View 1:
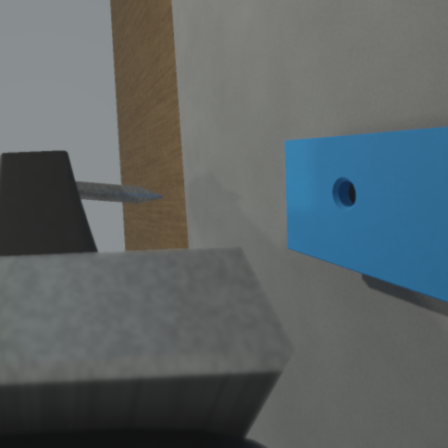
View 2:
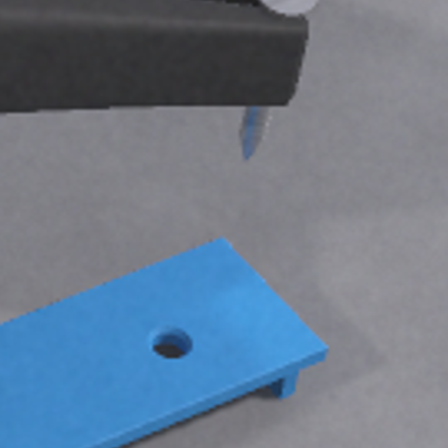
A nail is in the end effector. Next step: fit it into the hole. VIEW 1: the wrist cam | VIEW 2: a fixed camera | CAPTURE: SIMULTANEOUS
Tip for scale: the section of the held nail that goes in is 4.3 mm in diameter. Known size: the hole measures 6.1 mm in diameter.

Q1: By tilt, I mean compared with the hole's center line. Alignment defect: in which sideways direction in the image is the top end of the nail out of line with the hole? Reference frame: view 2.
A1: Right

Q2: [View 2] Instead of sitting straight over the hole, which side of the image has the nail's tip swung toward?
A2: Left

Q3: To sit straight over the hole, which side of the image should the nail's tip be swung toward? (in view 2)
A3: Right

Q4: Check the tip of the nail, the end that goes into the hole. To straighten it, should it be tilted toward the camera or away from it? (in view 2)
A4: Toward the camera

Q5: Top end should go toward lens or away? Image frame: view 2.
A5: away

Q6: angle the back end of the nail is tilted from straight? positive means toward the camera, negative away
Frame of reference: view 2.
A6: +9°

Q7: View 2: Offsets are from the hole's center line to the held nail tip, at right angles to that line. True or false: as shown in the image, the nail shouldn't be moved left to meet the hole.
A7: False

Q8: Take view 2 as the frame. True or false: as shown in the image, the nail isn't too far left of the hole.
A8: True

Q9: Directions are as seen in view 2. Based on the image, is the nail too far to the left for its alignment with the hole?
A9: No

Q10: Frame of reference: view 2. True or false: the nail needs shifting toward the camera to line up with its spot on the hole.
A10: True

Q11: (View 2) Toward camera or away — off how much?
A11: 5.3 mm away from the camera.

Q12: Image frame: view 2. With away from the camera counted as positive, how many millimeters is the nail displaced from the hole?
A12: 5.3 mm
